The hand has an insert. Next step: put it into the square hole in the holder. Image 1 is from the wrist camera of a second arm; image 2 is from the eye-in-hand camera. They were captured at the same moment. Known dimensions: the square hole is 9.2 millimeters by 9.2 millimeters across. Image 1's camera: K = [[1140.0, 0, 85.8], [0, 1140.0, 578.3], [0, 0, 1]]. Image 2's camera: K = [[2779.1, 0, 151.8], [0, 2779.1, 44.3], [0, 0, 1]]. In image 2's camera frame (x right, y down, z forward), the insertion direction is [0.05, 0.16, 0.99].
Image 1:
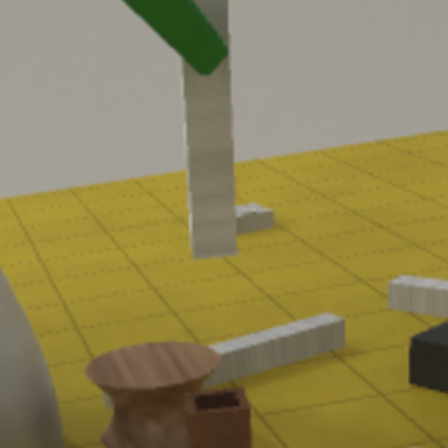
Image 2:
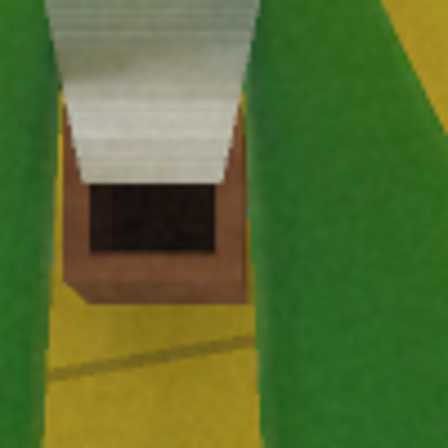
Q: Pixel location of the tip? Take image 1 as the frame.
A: (213, 251)
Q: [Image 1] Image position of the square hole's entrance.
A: (216, 400)
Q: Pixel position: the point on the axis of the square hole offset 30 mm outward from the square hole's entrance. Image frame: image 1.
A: (207, 263)
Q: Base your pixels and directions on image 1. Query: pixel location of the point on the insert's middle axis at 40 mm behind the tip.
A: (202, 35)
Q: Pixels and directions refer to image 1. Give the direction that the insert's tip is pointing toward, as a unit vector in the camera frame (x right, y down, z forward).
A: [0.11, 0.84, 0.54]
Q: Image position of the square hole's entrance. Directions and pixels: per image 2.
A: (152, 191)
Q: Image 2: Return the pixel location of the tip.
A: (152, 113)
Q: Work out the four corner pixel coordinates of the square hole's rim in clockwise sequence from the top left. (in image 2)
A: (90, 129), (214, 129), (214, 252), (90, 253)
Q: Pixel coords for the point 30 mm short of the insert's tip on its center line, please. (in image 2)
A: (152, 31)
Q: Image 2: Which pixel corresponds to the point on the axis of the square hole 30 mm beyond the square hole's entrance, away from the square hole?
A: (127, 140)
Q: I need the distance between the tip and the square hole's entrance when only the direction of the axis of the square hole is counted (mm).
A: 32.8 mm
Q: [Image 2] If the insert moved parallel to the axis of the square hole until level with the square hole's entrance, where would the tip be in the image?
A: (175, 173)
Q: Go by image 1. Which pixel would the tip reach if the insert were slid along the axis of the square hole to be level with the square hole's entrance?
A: (223, 402)
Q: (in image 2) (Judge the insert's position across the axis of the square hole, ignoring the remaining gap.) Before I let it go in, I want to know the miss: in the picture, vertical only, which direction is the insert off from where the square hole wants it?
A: Up
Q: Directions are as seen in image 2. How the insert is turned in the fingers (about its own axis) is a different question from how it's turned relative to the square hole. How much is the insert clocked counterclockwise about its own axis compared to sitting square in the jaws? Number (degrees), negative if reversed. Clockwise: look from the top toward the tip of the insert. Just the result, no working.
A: 0.0
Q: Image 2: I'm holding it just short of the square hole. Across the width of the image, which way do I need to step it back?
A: To the left.
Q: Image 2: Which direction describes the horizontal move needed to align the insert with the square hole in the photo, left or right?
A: Left
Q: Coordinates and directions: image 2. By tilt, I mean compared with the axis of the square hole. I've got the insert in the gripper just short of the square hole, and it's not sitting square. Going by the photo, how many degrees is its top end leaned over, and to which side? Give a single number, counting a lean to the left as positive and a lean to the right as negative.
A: -3.0°
